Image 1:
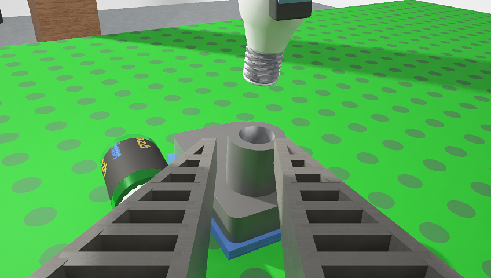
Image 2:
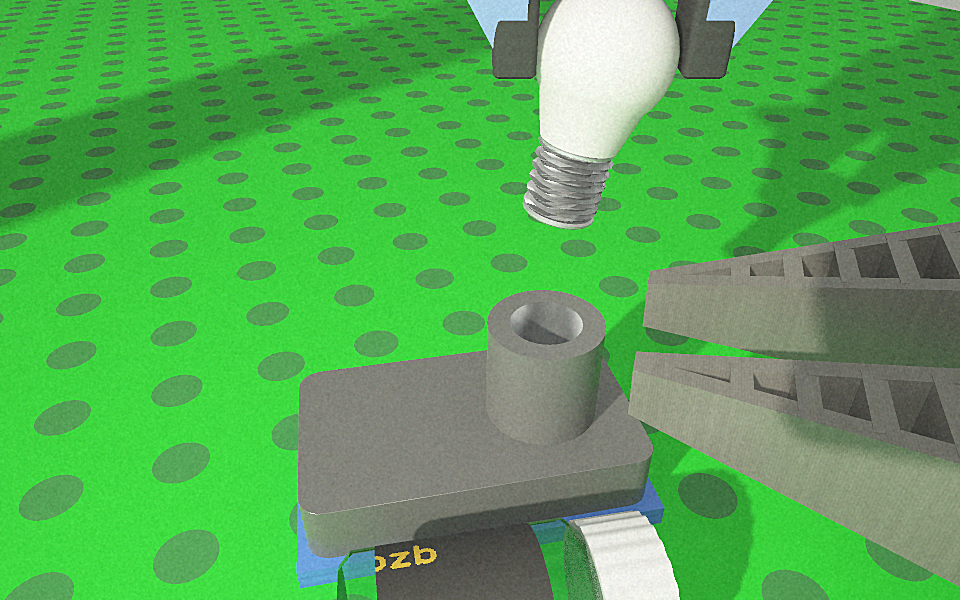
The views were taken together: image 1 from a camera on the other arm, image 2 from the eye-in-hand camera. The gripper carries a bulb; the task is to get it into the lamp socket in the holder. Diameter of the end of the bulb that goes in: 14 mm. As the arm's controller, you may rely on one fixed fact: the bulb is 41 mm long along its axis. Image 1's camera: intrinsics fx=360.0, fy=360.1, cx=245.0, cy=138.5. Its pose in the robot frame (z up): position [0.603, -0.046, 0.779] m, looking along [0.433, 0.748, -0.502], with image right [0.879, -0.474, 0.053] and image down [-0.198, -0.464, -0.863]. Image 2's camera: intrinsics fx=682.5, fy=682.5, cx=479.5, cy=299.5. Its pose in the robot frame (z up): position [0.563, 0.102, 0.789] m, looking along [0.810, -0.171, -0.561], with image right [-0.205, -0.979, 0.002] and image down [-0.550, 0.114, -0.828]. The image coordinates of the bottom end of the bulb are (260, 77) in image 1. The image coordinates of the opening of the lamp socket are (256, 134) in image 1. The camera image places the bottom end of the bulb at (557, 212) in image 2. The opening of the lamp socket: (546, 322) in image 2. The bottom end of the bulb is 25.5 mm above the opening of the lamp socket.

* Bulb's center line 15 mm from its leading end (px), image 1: (266, 40)
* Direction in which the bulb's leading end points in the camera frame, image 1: [-0.13, 0.74, 0.66]
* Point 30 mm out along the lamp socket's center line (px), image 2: (555, 189)
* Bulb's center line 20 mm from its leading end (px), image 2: (589, 108)
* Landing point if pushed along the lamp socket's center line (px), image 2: (549, 324)
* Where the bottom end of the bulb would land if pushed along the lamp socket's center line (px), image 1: (255, 135)

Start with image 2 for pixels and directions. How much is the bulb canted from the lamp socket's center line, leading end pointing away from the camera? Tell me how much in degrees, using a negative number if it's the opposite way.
-2

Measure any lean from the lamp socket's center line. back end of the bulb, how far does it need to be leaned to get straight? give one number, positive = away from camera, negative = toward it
-2°

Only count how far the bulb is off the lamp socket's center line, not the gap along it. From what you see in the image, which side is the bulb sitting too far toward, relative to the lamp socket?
The right

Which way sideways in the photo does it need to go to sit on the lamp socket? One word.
left
